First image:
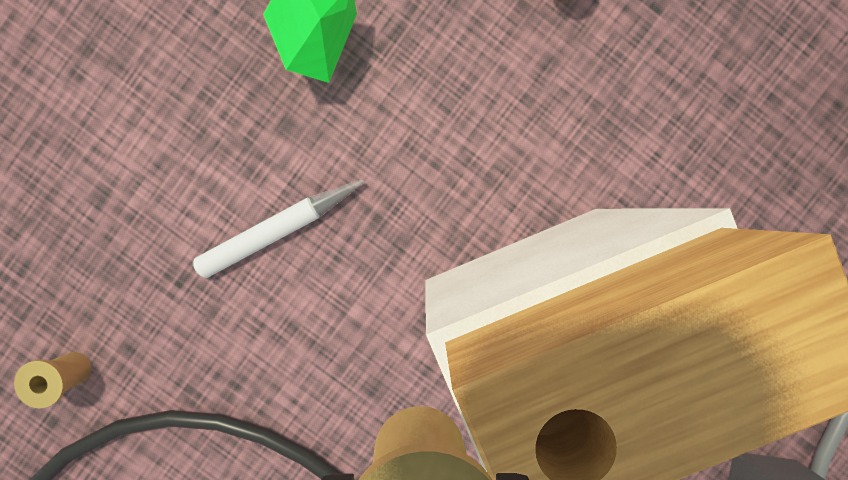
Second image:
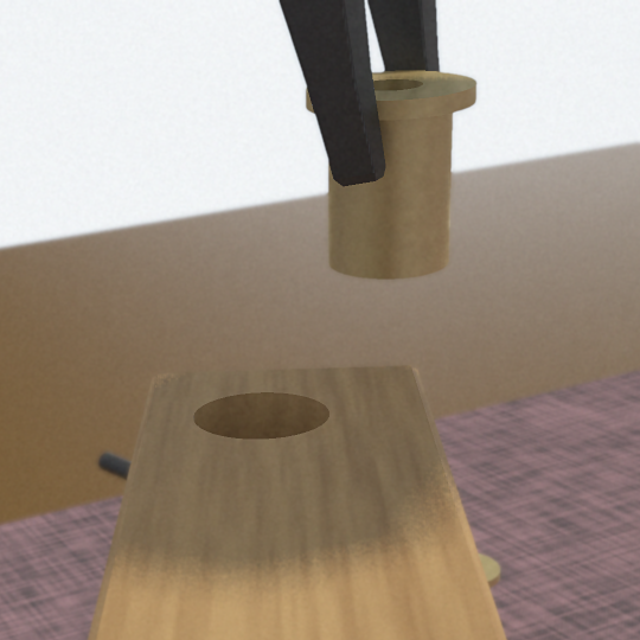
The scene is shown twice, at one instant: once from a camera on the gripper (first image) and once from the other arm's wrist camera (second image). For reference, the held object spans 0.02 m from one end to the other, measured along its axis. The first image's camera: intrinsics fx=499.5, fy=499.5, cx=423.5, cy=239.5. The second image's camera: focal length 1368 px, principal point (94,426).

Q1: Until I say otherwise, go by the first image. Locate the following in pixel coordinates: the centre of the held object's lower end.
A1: (419,450)
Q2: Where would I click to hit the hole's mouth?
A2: (576,448)
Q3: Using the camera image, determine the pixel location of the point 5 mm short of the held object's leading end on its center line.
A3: (420,466)
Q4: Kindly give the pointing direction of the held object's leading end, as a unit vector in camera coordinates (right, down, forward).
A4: [-0.04, -0.04, 1.00]
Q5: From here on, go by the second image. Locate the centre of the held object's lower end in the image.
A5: (388,261)
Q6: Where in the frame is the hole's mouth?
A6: (261,414)
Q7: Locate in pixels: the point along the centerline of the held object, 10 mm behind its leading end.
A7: (389,174)
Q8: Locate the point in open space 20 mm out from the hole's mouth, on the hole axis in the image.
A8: (254,222)
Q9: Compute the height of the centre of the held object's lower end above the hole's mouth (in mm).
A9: 10
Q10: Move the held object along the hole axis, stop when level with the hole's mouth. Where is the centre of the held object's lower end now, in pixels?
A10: (387,344)
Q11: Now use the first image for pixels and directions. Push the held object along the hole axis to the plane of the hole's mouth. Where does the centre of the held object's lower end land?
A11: (419,422)
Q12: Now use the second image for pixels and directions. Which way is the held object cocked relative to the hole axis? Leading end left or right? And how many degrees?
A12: 0 degrees
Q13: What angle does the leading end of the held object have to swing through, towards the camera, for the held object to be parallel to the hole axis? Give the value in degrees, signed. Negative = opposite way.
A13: 3
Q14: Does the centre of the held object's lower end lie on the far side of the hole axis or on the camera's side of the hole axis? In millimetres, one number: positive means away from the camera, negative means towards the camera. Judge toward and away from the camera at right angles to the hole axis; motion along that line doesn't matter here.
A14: 23
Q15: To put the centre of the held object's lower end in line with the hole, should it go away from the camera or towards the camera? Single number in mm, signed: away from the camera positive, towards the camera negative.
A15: -23
